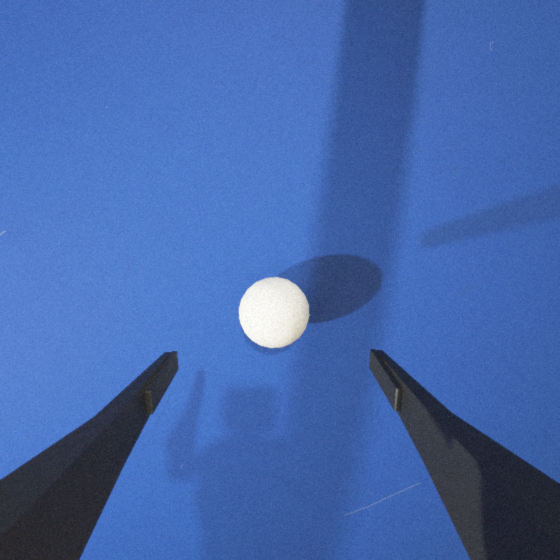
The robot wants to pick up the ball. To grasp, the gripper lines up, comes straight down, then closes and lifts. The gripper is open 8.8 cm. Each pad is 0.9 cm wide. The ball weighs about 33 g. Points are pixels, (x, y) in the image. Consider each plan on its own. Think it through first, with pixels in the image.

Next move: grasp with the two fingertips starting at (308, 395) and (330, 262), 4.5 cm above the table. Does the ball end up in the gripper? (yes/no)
Way in: clear.
Between the pads: nothing. They close 1.4 cm to the side of it.
Answer: no

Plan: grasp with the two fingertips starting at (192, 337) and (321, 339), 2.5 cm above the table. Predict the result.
Way in: clear.
The fingers overlap it by 1.8 cm from their tips.
They only catch its edge, so the first finger pushes it aside.
Answer: A finger catches its edge, and pushes it aside.

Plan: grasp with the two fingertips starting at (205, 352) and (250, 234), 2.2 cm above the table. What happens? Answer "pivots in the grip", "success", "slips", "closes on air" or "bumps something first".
Way in: clear.
Between the pads: nothing. They close 0.5 cm to the side of it.
Answer: closes on air
